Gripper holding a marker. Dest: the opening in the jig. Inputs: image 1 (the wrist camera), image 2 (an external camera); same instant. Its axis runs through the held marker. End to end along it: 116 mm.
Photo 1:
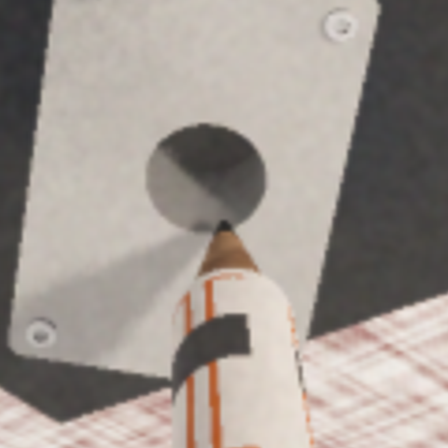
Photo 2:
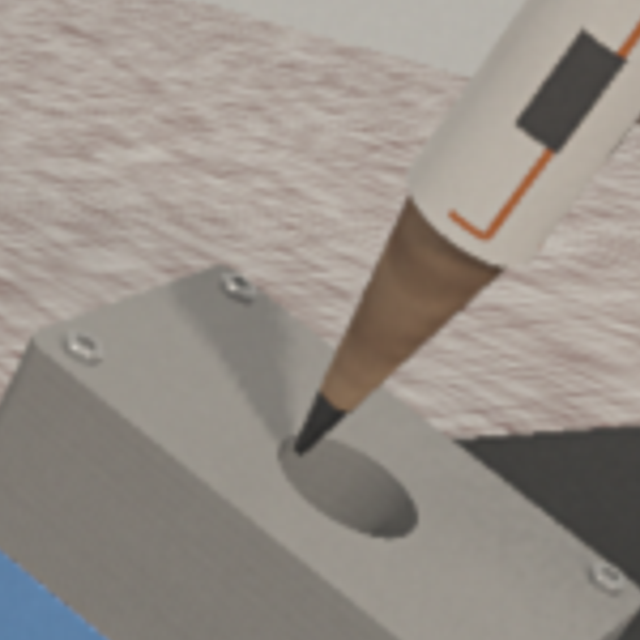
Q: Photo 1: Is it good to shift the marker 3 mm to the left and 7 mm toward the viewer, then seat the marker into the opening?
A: No. Tilt the marker's tail end 3 deg to the left and 5 deg away from the viewer, pivoting on its leading end. Then make that move, and push it straight in.
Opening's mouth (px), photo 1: (205, 179)
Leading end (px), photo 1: (223, 224)
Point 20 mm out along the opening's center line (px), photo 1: (201, 235)
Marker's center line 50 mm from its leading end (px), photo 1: (235, 361)
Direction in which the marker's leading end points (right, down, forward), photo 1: [-0.03, -0.31, 0.95]
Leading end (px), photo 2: (298, 450)
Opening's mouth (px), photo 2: (348, 485)
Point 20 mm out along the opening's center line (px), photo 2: (426, 358)
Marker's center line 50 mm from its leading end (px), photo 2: (529, 133)
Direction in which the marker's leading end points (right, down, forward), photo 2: [-0.49, 0.58, 0.66]
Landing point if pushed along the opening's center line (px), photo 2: (292, 460)
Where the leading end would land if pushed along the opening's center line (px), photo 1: (224, 219)
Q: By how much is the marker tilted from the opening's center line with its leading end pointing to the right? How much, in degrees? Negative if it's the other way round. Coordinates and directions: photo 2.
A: -5
